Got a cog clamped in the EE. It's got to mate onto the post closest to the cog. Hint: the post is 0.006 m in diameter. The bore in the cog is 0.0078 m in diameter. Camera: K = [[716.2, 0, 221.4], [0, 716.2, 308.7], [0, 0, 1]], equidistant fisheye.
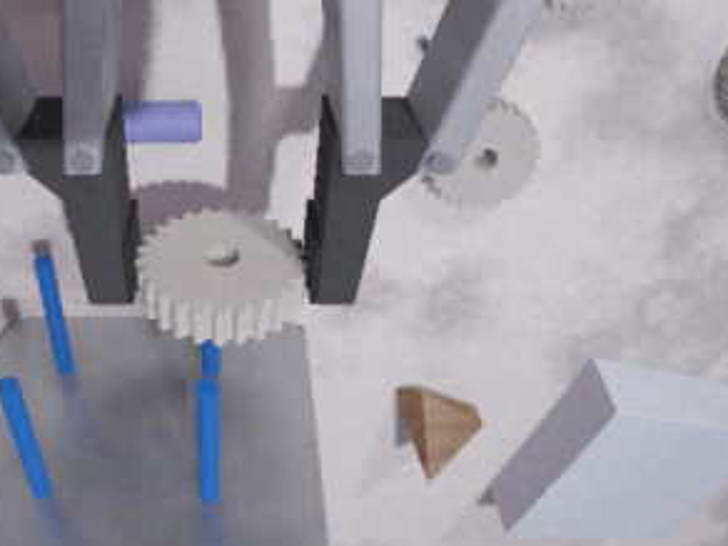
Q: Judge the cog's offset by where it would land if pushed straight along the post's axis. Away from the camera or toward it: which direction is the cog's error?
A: Away from the camera.

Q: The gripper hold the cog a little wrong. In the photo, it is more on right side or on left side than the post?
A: Right side
